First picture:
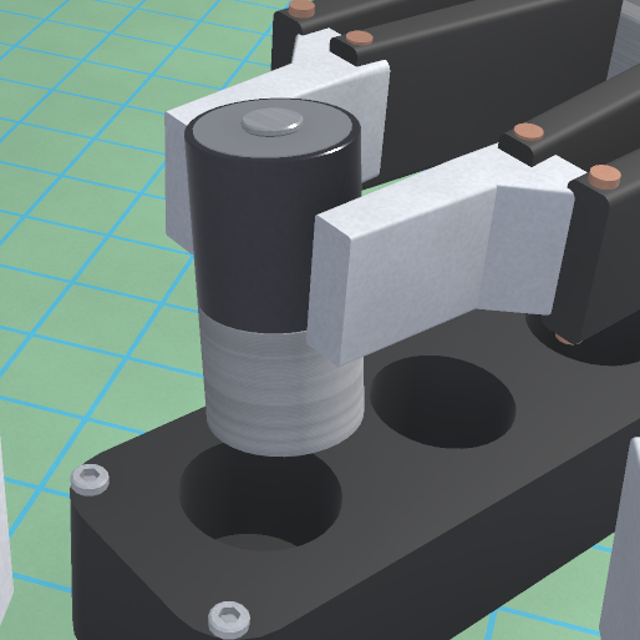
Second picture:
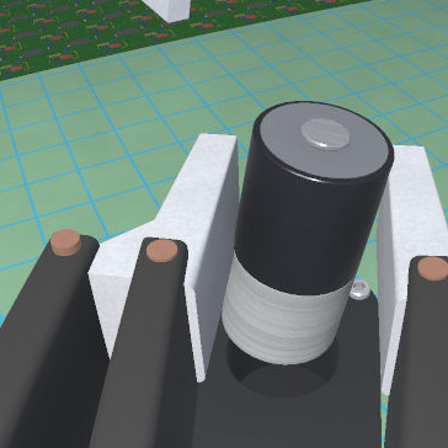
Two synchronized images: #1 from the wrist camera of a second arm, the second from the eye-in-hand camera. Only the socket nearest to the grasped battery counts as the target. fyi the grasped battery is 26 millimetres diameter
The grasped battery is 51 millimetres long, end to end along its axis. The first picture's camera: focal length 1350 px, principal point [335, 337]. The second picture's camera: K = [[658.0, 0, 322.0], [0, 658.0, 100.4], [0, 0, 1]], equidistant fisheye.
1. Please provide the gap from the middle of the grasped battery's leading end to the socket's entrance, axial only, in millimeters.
16.2 mm

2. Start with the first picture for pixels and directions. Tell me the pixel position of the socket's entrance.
[260, 491]

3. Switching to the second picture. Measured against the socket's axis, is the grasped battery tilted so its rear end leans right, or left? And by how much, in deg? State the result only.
right, 9°

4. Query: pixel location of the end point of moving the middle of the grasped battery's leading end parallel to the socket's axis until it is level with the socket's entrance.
[279, 362]

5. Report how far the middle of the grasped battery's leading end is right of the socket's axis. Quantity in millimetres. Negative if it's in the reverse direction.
-0.9

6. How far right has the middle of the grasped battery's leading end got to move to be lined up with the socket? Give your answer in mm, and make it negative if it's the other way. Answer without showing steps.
0.9

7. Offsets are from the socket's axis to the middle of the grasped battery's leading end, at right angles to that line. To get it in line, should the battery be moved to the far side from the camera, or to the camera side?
To the far side from the camera, 3.3 mm.

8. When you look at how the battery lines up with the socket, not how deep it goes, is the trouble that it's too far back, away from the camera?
No

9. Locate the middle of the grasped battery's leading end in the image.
[279, 319]

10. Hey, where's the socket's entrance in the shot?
[283, 351]

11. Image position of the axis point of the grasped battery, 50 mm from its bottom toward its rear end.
[324, 137]

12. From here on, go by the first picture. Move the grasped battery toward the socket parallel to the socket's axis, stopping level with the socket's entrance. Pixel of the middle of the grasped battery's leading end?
[278, 486]

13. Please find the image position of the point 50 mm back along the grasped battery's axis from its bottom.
[272, 126]

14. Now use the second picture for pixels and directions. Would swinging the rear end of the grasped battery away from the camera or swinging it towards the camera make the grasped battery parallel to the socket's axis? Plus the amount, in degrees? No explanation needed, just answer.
0°

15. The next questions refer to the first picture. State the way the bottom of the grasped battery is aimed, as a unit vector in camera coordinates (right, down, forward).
[0.02, 0.87, 0.49]

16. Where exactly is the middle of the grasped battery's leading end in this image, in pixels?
[285, 413]

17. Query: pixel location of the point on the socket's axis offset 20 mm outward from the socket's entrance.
[269, 400]

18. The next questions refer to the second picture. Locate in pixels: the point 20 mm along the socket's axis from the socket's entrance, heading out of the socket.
[283, 297]
